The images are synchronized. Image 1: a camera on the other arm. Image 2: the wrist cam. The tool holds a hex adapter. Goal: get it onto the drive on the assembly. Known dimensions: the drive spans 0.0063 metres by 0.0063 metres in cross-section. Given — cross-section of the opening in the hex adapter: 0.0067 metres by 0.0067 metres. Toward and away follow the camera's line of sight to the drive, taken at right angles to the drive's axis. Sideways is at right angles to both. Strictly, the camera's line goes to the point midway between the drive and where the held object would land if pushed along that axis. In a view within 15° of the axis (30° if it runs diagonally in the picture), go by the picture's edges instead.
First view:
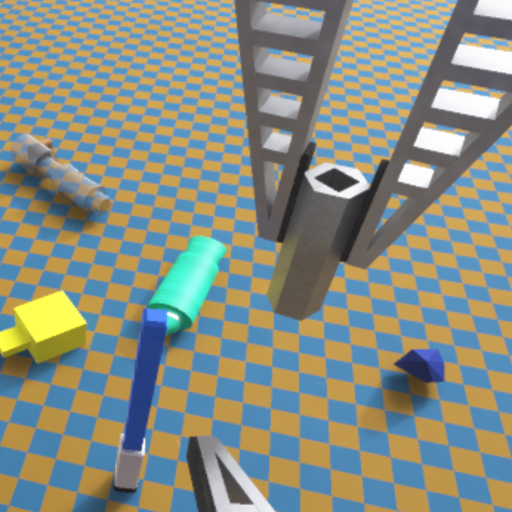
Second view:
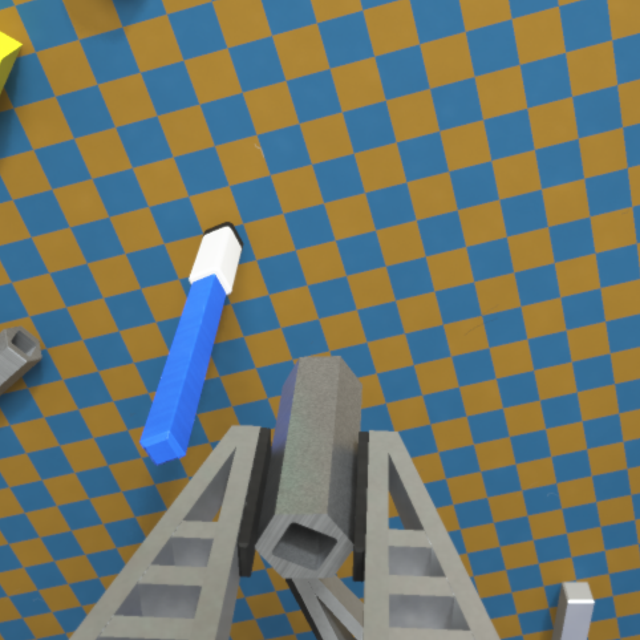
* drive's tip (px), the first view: (155, 315)
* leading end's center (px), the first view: (292, 302)
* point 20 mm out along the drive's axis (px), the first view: (166, 255)
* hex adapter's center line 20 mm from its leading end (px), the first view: (315, 240)
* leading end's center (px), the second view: (322, 384)
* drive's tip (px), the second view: (161, 452)
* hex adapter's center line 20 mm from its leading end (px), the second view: (313, 464)
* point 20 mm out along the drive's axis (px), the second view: (138, 533)
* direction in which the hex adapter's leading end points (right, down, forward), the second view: [0.03, -0.50, 0.87]
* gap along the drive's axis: 0.41 cm
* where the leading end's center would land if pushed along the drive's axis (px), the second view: (323, 370)
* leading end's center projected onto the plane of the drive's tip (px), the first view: (287, 314)
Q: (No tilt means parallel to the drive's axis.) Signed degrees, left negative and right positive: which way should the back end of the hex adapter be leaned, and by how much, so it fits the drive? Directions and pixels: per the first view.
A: +3°
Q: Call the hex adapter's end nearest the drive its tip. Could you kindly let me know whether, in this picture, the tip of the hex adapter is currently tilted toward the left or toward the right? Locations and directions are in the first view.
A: The tip is tilted toward the right.
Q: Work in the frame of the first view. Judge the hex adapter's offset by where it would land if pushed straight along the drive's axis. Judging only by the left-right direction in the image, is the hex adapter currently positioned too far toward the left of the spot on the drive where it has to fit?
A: No
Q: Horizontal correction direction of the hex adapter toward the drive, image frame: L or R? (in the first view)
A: L
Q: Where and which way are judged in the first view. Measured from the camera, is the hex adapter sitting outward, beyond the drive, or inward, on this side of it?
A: Outward
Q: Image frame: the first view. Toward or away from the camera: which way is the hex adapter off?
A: Away from the camera
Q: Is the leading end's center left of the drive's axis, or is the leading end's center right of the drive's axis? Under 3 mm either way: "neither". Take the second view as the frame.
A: right
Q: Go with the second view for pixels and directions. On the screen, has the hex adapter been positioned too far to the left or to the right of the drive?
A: It has been positioned too far to the right.
